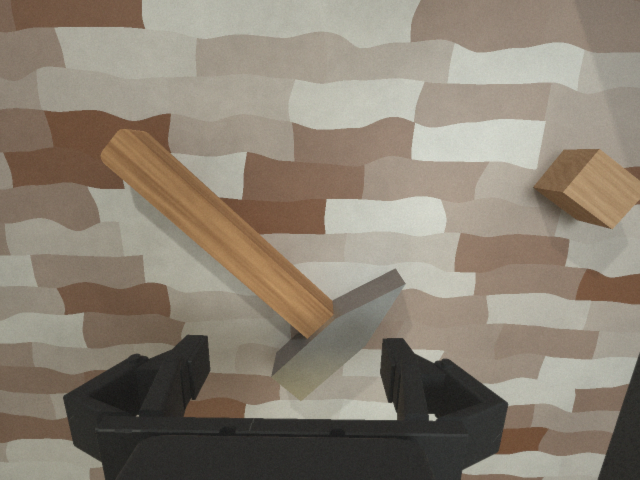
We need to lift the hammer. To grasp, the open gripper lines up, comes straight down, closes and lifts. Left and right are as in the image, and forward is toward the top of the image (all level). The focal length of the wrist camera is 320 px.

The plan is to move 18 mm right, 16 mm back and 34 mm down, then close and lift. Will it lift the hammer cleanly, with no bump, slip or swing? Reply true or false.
false

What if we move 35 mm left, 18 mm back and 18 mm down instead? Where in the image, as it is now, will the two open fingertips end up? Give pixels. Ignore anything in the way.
(160, 361) and (311, 364)

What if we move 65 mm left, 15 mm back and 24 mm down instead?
(110, 349) and (257, 352)

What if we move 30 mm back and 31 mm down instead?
(230, 365) and (369, 367)

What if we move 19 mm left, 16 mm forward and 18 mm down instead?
(182, 305) and (340, 307)

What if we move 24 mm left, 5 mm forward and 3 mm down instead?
(160, 340) and (330, 342)

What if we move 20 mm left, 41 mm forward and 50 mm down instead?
(198, 242) and (336, 245)

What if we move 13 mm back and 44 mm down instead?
(234, 329) and (367, 331)
